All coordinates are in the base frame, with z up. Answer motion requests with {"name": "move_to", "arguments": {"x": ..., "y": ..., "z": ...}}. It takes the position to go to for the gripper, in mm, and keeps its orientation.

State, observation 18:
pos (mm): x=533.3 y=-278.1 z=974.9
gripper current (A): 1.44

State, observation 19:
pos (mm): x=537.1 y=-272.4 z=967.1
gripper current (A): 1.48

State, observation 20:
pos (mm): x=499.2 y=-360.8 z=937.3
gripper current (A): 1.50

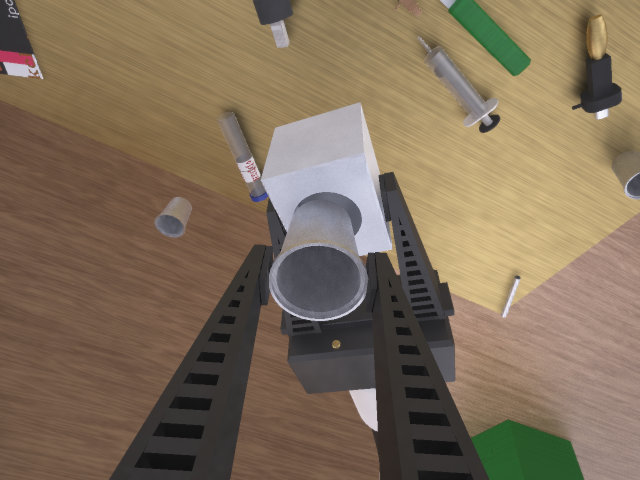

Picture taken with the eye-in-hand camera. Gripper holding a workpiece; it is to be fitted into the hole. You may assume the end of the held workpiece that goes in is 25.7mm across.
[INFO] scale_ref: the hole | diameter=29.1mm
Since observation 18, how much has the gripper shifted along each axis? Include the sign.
x=-34.1 y=-82.7 z=-37.6
